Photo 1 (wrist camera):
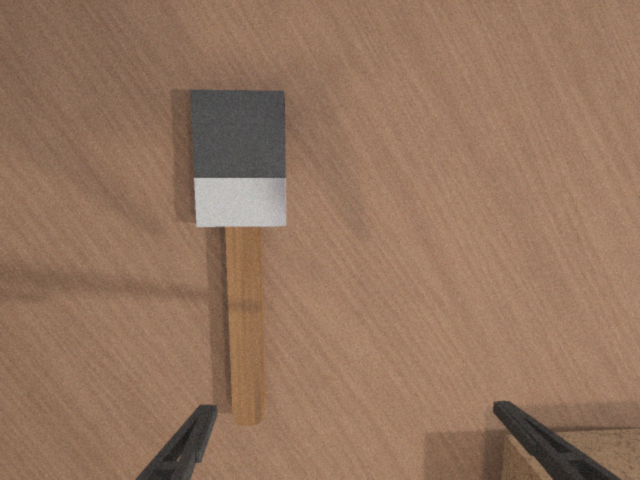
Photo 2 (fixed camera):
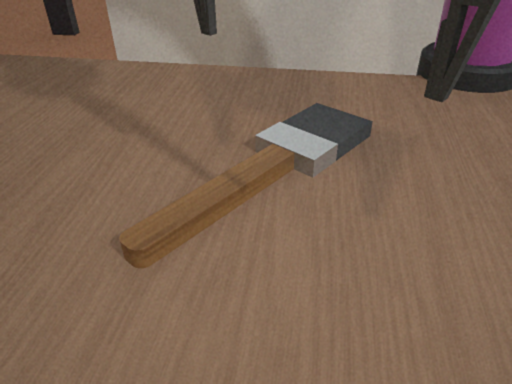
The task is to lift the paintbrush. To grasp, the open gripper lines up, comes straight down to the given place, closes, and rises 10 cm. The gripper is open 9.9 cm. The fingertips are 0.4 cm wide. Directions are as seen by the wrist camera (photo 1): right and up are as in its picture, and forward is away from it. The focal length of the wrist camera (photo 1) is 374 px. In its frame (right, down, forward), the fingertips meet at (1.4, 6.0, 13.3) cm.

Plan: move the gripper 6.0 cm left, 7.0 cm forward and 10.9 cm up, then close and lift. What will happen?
It's held firmly, and lifts cleanly.
